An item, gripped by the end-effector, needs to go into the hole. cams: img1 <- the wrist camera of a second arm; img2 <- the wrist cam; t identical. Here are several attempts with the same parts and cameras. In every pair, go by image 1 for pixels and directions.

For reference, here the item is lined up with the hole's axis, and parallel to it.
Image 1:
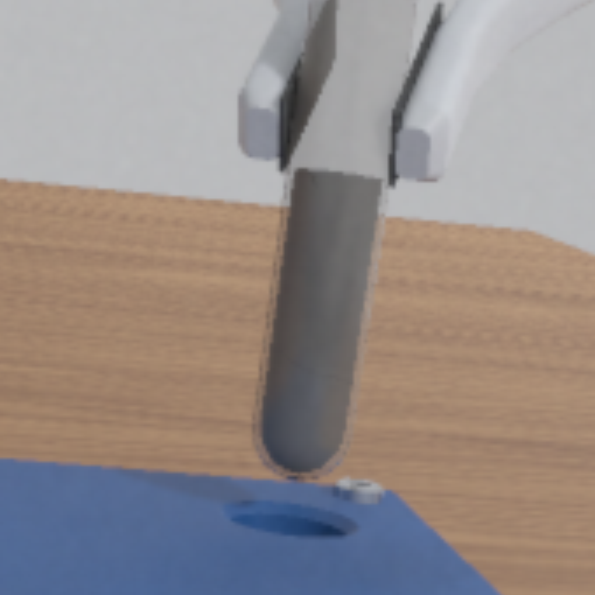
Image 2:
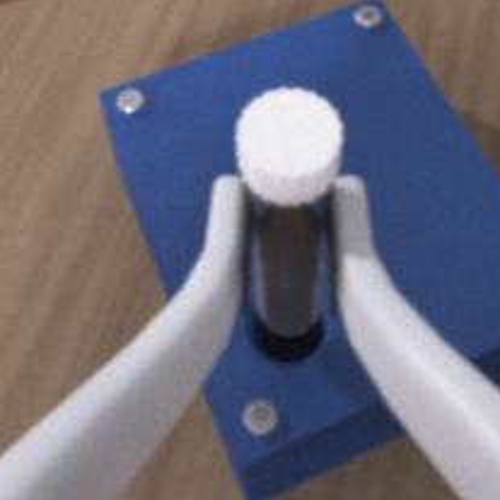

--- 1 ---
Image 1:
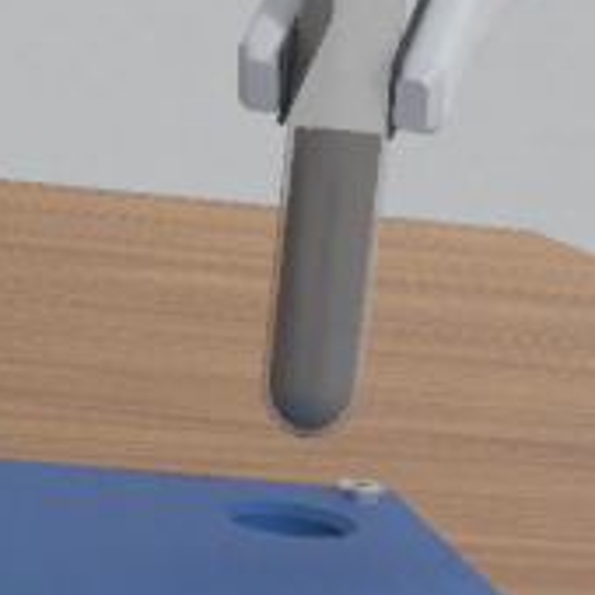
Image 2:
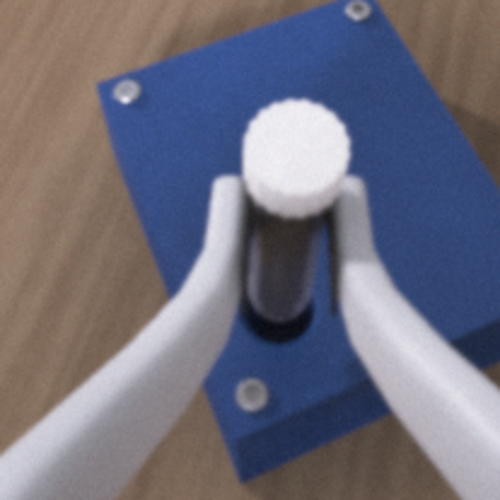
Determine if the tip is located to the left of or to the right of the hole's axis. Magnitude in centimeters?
Right, 0.04 cm

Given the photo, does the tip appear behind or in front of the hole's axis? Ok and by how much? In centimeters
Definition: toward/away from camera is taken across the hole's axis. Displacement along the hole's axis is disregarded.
Behind, 0.20 cm

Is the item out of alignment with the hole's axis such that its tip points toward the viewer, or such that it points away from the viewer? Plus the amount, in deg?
Toward, 5°

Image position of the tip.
(305, 436)

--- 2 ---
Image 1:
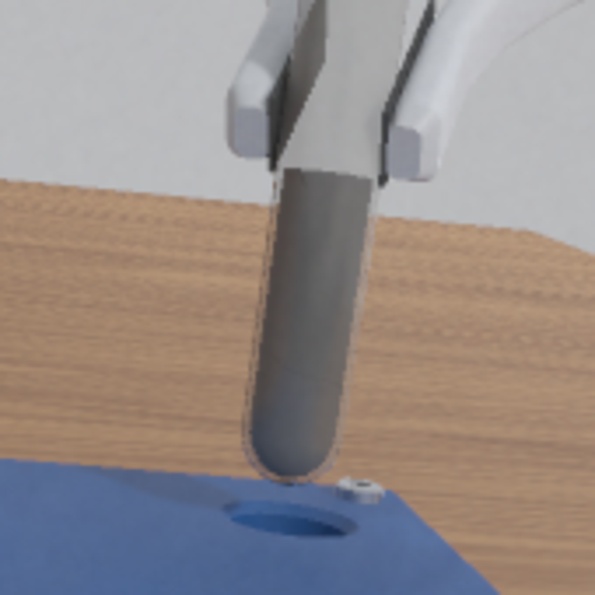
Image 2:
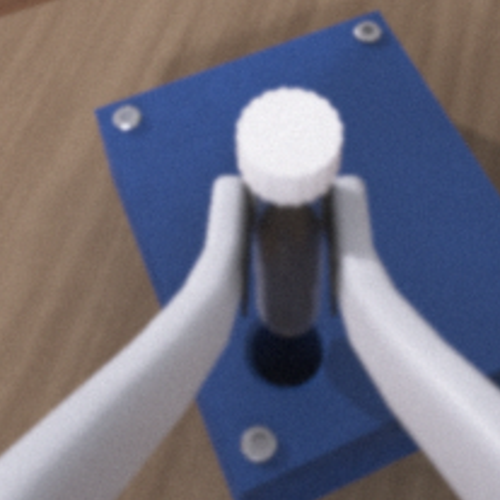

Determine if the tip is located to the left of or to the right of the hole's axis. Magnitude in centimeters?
Left, 0.10 cm

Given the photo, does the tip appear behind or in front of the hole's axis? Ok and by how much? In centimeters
In front, 0.40 cm

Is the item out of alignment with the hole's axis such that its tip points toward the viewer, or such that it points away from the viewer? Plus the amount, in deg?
0°

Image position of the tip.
(284, 483)

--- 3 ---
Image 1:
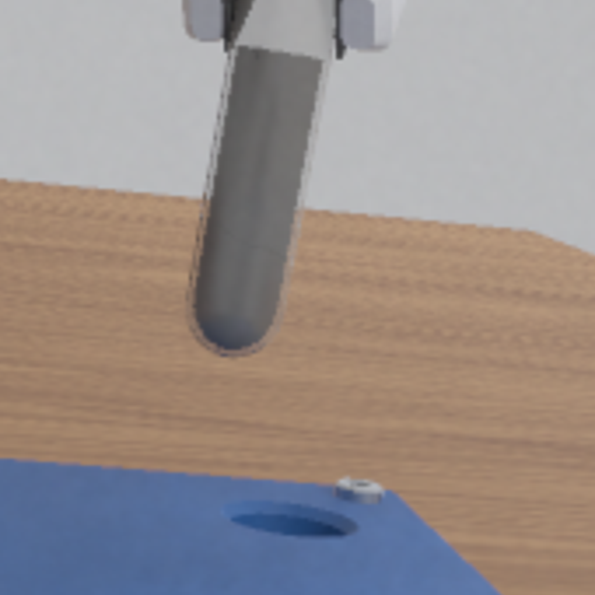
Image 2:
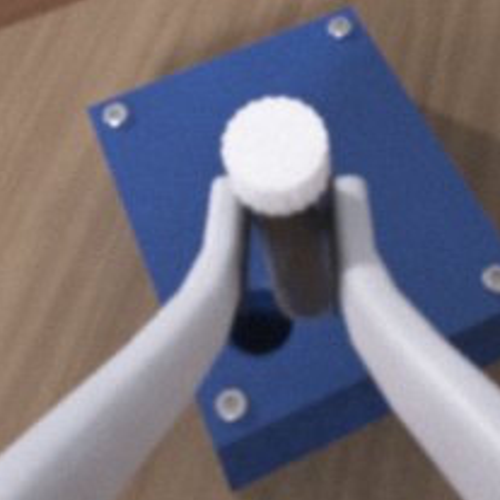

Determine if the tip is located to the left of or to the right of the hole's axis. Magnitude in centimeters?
Left, 0.92 cm

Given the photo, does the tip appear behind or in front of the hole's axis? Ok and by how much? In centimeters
Behind, 0.56 cm

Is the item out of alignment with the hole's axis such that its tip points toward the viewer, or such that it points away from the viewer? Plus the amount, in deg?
Toward, 4°

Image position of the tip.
(225, 356)

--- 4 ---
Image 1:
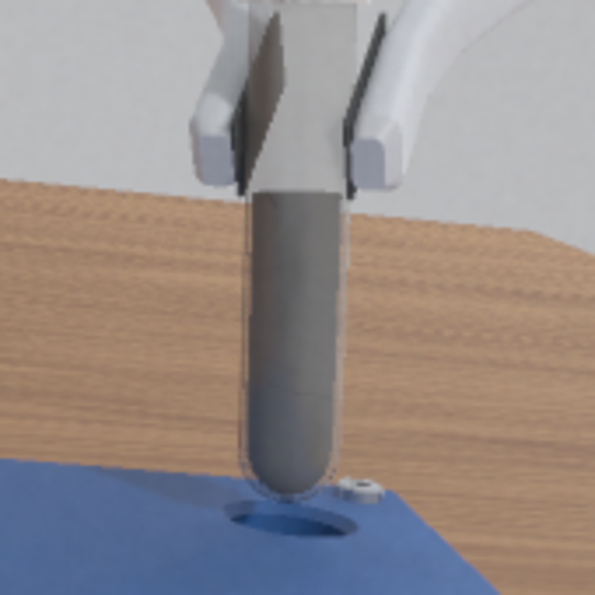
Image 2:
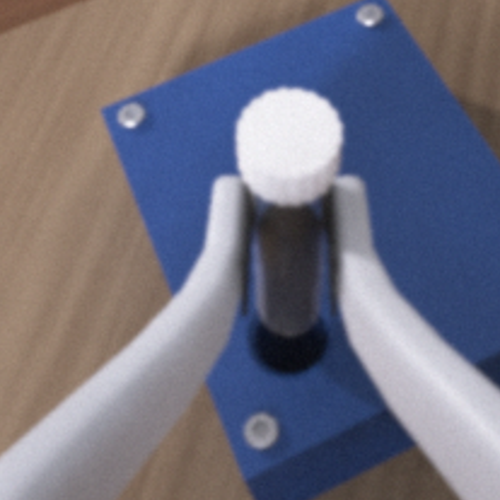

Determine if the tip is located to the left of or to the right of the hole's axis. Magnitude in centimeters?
Left, 0.05 cm

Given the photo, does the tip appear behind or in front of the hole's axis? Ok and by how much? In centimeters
In front, 0.25 cm

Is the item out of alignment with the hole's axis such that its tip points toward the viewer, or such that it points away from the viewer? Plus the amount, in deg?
Toward, 1°

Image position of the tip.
(287, 501)
